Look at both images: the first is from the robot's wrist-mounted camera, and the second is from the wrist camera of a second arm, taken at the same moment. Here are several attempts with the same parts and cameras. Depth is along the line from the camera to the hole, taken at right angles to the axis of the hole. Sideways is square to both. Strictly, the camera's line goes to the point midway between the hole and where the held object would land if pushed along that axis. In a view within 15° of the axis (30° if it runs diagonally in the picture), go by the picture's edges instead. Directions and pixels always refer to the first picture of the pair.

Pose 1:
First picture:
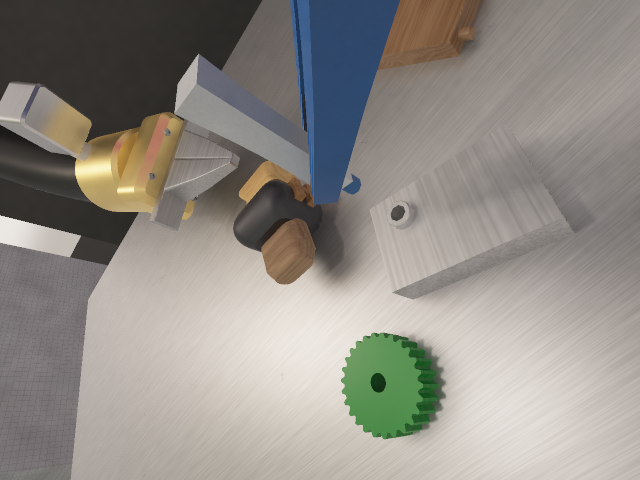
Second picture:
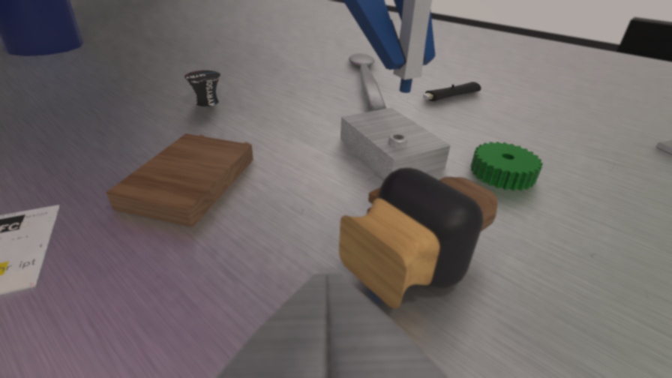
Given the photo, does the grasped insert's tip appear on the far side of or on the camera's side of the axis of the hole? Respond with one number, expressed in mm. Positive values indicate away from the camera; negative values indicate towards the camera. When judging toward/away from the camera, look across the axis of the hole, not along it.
0
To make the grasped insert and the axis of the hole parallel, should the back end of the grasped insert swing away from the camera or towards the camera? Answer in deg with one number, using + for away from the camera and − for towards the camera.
0
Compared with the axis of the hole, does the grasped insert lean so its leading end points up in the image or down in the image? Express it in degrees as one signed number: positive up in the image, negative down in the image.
0
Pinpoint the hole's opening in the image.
(397, 213)
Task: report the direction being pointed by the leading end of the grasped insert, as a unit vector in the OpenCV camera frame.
[0.69, 0.28, 0.66]

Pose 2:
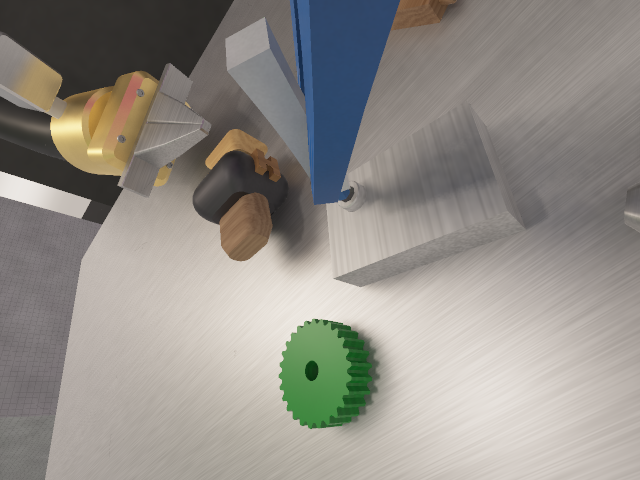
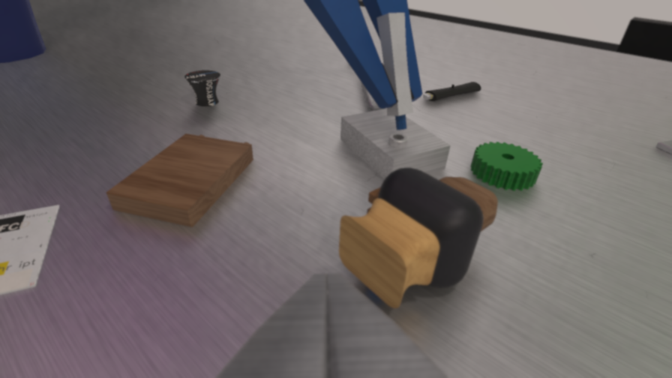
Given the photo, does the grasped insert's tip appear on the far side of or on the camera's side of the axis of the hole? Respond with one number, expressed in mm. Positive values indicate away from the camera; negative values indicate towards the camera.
-2
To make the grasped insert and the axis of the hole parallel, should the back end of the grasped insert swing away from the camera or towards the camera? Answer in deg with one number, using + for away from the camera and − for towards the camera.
+15
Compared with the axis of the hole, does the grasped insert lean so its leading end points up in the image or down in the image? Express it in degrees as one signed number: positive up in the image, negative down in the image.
-16
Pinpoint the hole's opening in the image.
(347, 193)
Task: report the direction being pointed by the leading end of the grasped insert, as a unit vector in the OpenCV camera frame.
[0.38, 0.39, 0.84]

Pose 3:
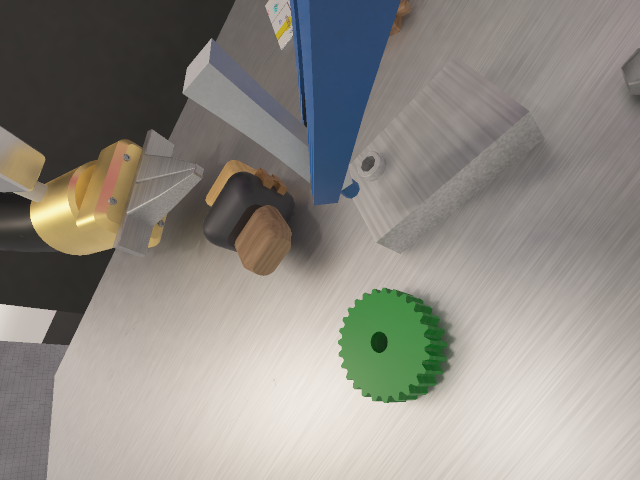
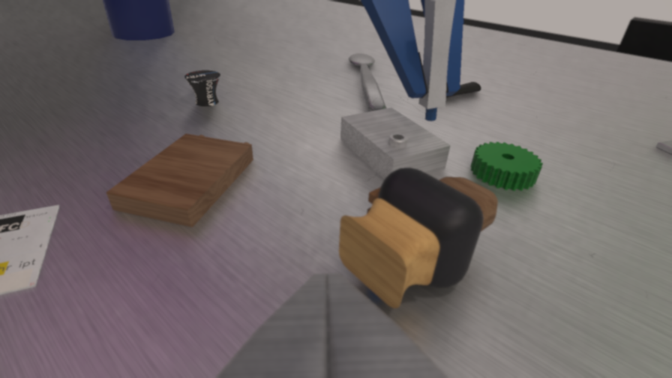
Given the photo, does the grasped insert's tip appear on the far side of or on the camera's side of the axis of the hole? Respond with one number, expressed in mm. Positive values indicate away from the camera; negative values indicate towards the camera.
-13
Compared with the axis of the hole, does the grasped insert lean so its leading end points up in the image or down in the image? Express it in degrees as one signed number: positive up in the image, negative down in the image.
-6
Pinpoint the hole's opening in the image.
(367, 163)
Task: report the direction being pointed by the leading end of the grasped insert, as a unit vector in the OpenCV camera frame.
[0.64, 0.37, 0.67]

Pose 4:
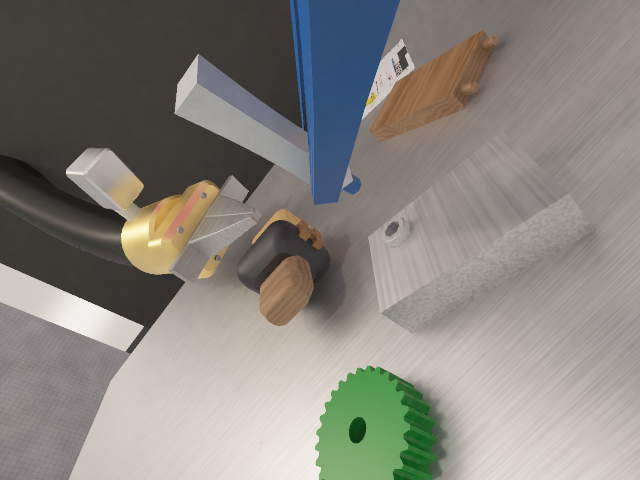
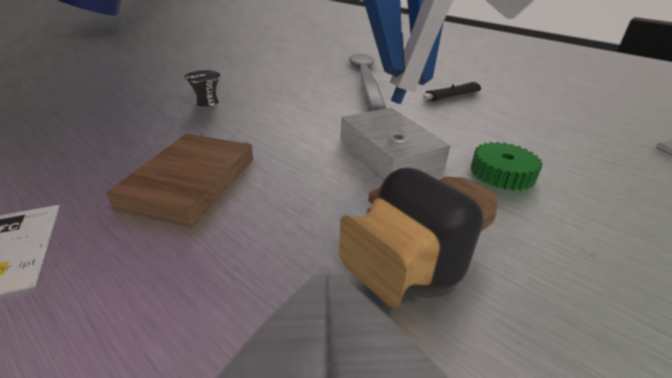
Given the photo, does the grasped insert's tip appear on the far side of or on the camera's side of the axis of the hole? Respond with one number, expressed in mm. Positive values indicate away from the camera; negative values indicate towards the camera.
+3
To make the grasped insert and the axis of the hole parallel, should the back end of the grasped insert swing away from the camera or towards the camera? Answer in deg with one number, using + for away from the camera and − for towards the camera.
+19
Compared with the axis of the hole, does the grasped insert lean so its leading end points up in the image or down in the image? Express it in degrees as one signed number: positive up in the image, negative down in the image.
+6
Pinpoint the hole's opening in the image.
(391, 228)
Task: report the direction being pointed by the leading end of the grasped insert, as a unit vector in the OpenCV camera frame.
[0.69, 0.28, 0.66]
